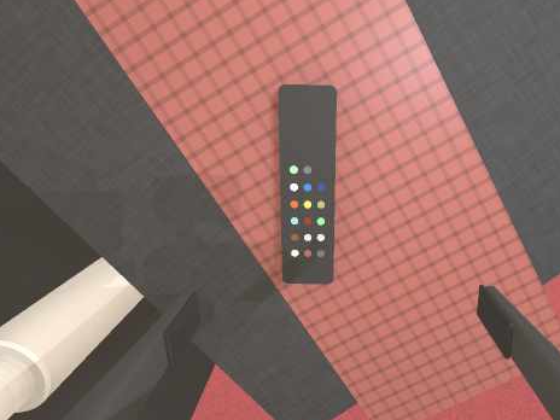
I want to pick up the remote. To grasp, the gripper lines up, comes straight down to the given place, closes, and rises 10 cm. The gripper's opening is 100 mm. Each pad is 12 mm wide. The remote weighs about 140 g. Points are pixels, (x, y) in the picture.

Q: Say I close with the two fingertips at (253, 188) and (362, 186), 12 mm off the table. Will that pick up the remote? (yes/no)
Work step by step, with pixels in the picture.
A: Way in: clear.
The fingers overlap it by 8 mm from their tips.
Width at the pads: 48 mm
Once gripped, the pads press on it head-on.
Weight: about 140 g
Center of mass: (308, 188), 2 mm horizontally from the middle of where it's gripped
The pads can hold that.
Answer: yes
